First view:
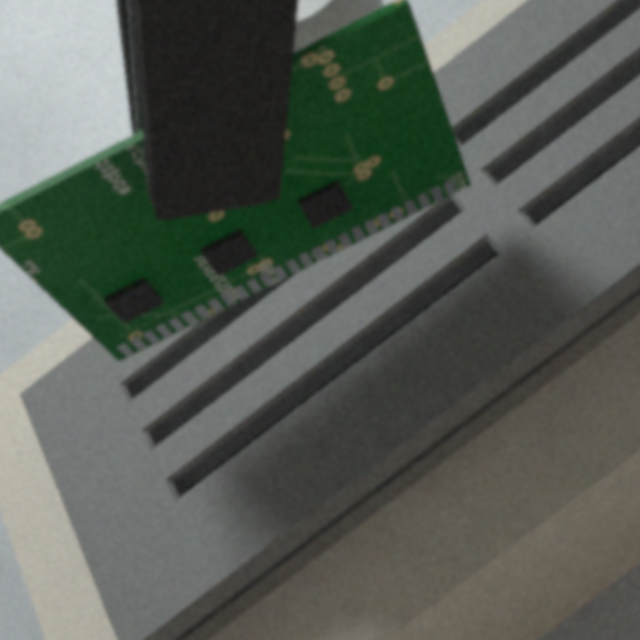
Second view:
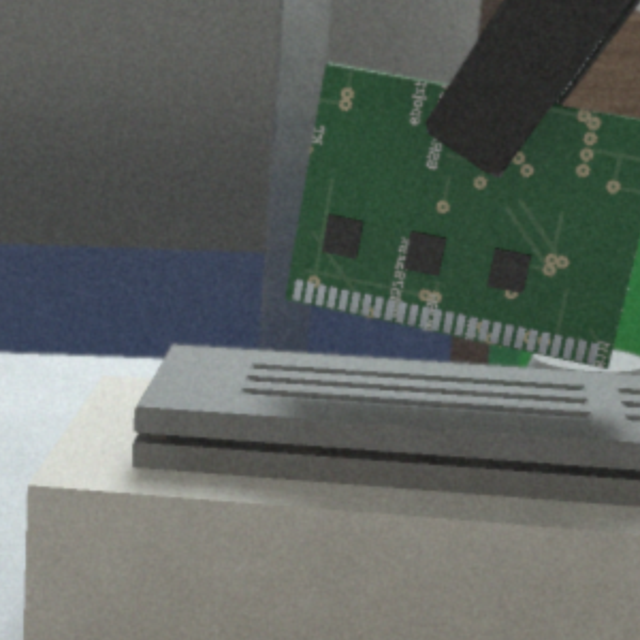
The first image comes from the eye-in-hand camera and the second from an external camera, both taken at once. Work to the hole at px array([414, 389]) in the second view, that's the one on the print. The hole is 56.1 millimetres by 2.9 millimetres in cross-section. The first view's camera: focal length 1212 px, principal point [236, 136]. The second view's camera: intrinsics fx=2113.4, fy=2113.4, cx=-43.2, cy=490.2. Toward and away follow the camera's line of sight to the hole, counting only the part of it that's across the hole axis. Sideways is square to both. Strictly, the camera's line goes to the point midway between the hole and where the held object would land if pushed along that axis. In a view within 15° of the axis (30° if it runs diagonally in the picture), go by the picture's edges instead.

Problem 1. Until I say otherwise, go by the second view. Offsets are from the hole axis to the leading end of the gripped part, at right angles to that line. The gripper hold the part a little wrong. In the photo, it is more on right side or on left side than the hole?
Right side

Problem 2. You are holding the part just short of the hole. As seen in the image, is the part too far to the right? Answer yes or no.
Yes

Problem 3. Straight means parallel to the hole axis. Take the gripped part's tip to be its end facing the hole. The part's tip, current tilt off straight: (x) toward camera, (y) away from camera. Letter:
y

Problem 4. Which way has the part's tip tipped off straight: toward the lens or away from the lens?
Away from the lens, by 6°.

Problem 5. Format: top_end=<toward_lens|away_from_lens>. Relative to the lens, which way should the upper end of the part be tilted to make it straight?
top_end=away_from_lens

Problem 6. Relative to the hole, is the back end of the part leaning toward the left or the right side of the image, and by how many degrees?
Toward the right side, 6 degrees

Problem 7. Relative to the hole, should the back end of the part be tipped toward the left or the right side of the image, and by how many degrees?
Toward the left side, 6 degrees

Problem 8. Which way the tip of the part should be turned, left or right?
It should be turned to the right.
